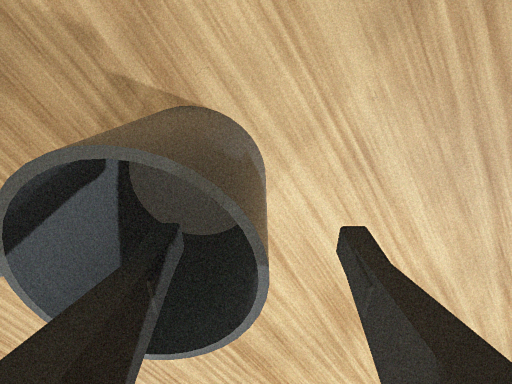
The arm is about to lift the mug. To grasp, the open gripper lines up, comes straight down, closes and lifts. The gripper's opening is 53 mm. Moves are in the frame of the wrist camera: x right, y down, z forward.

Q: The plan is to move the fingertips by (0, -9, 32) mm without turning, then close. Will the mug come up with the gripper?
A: Yes.

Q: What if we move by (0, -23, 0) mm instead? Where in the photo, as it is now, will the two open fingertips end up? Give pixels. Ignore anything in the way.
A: (183, 171) and (337, 173)

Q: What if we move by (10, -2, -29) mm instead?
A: (190, 249) and (424, 254)

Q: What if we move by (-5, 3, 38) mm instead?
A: (195, 229) and (302, 231)

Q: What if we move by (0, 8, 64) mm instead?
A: (214, 231) and (302, 232)
